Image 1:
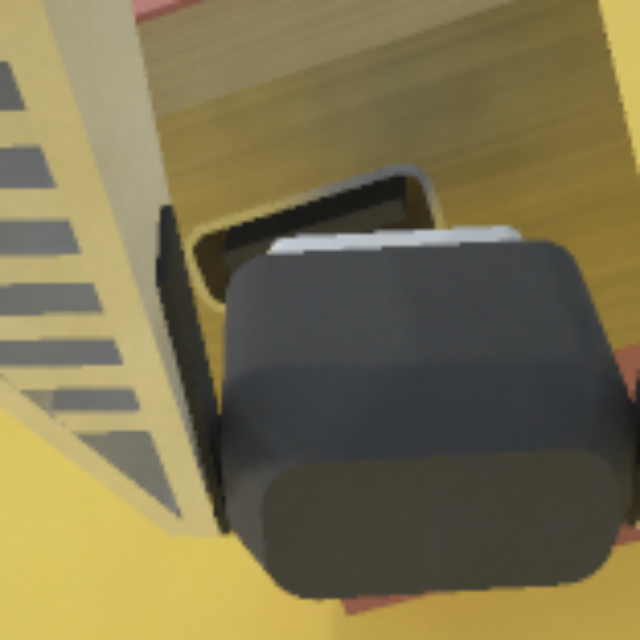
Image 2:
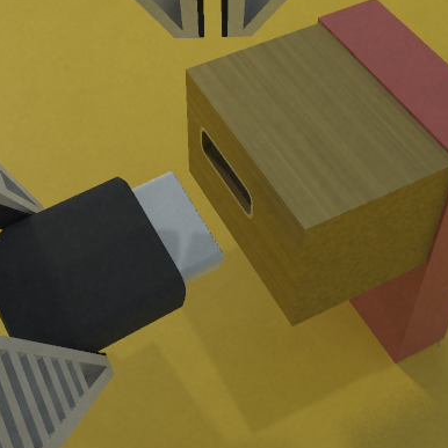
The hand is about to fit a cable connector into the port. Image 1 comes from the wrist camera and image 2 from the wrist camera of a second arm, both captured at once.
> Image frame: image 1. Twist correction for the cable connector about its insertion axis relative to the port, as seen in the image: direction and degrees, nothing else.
counterclockwise 16°
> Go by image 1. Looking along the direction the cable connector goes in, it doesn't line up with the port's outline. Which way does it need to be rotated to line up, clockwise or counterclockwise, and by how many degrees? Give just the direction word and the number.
counterclockwise 16
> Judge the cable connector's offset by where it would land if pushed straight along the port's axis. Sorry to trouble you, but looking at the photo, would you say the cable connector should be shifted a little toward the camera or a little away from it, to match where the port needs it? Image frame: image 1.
away
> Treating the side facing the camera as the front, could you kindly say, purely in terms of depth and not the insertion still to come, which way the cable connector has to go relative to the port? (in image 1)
Toward the back
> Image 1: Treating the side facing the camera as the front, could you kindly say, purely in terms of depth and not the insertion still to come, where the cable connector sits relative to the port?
In front of it
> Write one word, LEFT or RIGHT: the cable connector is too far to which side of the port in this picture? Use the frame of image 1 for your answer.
RIGHT
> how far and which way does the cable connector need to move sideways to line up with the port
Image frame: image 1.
6.1 mm left
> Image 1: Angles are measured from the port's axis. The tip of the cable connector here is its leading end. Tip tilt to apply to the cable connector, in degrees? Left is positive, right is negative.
-4°
